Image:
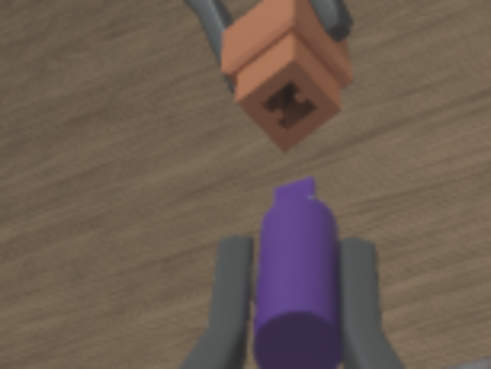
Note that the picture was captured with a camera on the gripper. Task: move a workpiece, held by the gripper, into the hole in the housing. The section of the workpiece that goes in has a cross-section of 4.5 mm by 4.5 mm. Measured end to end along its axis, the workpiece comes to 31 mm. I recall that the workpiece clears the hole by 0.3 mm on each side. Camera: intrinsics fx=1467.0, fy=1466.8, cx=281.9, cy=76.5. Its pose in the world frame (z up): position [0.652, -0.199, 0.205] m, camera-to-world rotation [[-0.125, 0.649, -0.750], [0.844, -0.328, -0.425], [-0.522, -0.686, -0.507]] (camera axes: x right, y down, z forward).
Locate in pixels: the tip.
x=300, y=198

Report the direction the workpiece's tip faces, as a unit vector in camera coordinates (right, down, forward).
[0.02, -0.37, 0.93]

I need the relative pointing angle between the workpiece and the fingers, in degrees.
0.0°

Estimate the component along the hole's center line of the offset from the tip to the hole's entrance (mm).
28.1 mm

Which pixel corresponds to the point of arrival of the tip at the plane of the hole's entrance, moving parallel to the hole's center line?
x=294, y=91

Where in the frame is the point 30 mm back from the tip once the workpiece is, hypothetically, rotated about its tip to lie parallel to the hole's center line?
x=310, y=357

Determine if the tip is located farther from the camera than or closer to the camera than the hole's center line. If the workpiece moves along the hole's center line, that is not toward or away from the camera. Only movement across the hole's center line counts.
Closer

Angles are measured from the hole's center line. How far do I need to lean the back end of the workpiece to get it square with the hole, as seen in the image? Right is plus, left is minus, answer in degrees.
2.1°

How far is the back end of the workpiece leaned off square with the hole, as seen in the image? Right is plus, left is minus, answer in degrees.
-2.1°

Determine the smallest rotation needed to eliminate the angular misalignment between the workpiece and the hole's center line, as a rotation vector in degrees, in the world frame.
[-1, 3, 1]

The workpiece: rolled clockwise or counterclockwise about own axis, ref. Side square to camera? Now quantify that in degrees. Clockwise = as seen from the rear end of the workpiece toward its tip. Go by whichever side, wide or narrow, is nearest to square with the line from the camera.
Counterclockwise, 20.6°

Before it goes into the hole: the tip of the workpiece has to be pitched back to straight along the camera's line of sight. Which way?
Toward the lens

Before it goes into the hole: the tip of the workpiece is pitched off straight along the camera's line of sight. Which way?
Away from the lens

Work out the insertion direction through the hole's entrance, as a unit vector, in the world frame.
[-0.95, -0.27, -0.17]

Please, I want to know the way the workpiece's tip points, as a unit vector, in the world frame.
[-0.94, -0.26, -0.23]

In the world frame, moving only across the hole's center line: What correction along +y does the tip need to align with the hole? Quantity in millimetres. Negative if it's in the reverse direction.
-1.5

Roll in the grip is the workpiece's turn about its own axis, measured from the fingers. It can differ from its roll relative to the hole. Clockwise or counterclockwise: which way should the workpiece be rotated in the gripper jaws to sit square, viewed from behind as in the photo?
Clockwise

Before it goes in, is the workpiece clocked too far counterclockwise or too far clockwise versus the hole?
clockwise

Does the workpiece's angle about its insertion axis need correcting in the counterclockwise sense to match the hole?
Yes.
